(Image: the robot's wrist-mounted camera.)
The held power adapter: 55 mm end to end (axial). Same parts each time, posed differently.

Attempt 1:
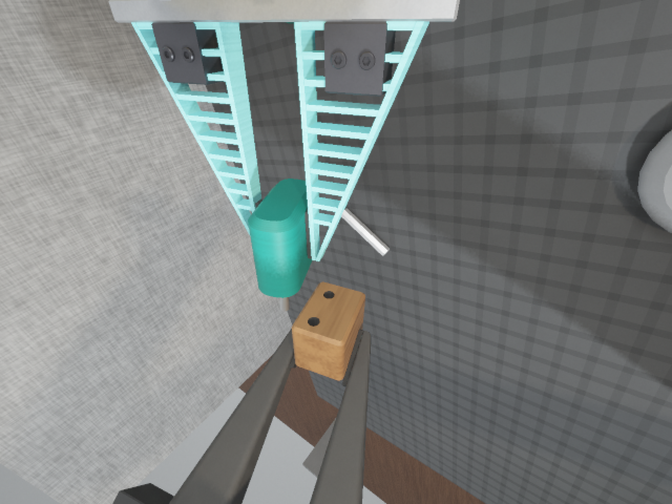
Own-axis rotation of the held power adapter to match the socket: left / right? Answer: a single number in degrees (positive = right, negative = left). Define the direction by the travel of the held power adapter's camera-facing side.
-9
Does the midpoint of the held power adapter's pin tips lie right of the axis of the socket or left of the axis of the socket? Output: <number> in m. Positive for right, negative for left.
-0.0148
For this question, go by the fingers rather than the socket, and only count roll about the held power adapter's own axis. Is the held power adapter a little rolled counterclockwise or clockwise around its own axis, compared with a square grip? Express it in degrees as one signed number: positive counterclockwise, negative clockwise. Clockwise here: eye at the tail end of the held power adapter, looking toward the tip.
9
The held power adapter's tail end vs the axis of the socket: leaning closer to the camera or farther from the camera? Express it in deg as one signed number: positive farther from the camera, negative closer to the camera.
-2
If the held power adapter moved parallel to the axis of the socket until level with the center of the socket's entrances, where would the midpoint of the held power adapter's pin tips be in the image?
(291, 296)
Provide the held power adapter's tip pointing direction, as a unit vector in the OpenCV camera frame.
[-0.04, 0.78, 0.62]

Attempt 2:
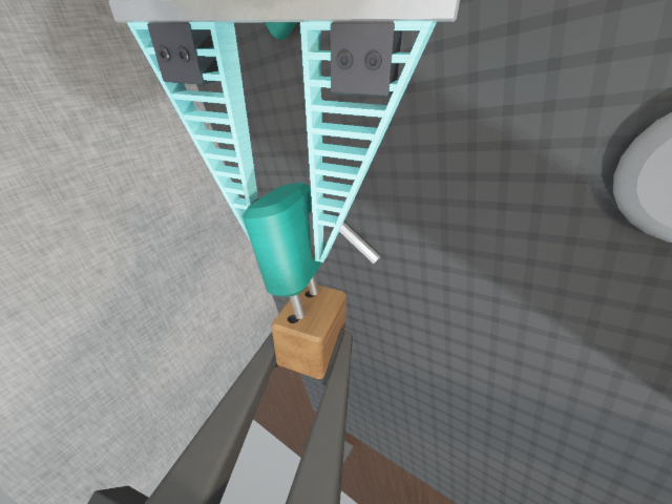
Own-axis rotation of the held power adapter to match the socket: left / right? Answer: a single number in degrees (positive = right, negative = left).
-5
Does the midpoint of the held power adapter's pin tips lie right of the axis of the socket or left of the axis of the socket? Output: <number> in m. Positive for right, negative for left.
0.0029
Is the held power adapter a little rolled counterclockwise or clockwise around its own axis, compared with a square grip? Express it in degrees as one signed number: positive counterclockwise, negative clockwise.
5
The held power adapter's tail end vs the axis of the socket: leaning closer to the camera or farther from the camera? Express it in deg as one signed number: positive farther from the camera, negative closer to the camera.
11
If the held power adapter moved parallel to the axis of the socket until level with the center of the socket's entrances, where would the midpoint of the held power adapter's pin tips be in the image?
(308, 308)
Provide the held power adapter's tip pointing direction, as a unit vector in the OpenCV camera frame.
[0.19, 0.89, 0.41]
